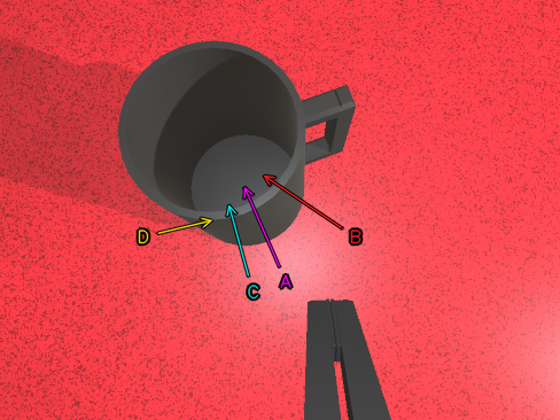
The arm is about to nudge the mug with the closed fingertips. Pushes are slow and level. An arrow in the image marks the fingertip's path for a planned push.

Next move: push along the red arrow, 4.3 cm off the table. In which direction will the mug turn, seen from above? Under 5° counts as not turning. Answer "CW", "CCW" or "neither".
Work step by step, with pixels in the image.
The push goes from (342, 228) to (264, 176).
In the image, it goes mostly left.
The center of mass is at (245, 166). Projected to the push's height, it's at (243, 162).
The push's line passes through the center of mass.
Pushing left, through the center of mass, slides it with almost no turn.
Answer: neither
